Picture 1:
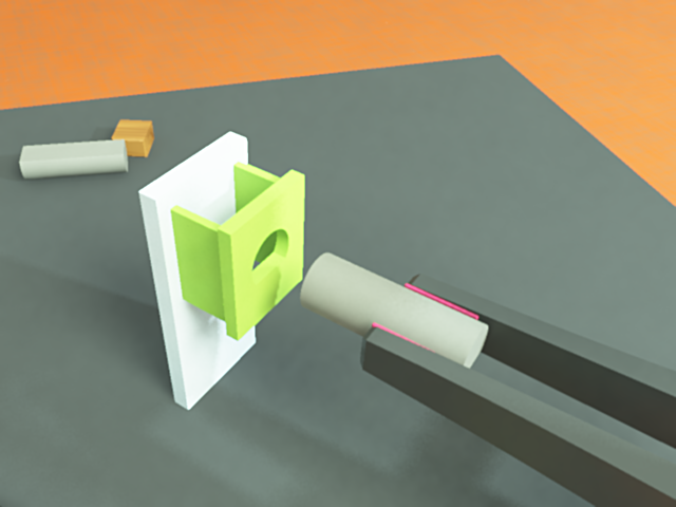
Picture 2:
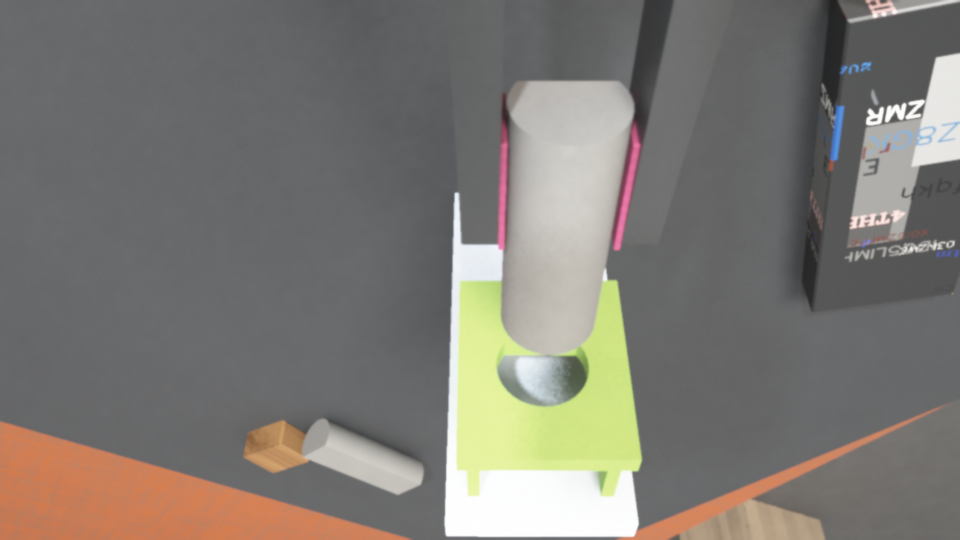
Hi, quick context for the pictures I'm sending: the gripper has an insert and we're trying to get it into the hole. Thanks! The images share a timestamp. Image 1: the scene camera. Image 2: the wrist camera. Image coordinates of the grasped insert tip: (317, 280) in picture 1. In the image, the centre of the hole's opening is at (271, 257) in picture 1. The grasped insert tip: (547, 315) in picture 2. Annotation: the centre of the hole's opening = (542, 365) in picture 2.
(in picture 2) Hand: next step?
It's lined up and straight, so guide it straight in.
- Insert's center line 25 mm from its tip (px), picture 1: (385, 312)
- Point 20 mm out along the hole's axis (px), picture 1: (321, 281)
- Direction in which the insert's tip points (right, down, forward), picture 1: [-0.84, -0.38, 0.38]
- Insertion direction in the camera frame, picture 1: [-0.84, -0.38, 0.38]
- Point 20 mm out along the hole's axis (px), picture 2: (548, 312)
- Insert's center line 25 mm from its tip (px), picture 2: (556, 233)
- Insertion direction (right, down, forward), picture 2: [0.00, 0.64, 0.77]
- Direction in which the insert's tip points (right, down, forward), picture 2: [0.00, 0.64, 0.77]
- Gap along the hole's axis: 18.4 mm
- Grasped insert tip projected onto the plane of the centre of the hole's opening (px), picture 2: (542, 364)
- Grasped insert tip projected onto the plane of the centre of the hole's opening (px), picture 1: (271, 258)
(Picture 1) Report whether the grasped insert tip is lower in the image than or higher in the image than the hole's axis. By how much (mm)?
0.2 mm lower
